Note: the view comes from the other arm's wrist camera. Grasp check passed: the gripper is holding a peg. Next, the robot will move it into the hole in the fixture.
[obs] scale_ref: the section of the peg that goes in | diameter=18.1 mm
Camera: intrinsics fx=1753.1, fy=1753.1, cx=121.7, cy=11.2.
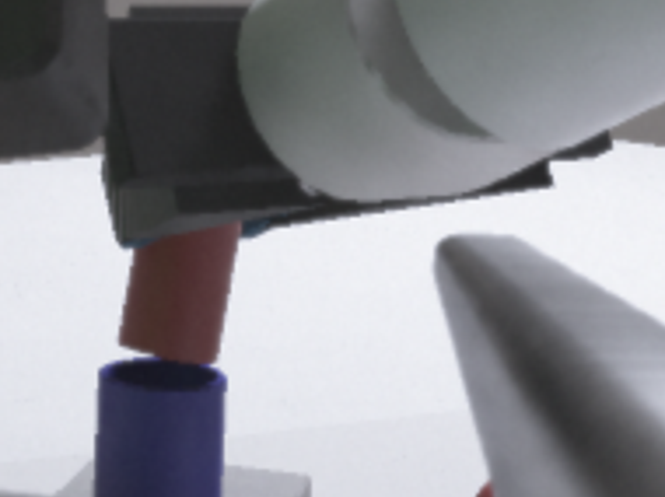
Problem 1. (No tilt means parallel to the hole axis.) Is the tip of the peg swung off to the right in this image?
No.

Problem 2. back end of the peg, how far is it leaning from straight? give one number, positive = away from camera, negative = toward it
+5.6°

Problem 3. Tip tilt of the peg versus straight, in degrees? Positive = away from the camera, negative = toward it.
-5.6°

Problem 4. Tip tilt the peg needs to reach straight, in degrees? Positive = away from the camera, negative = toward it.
+5.6°
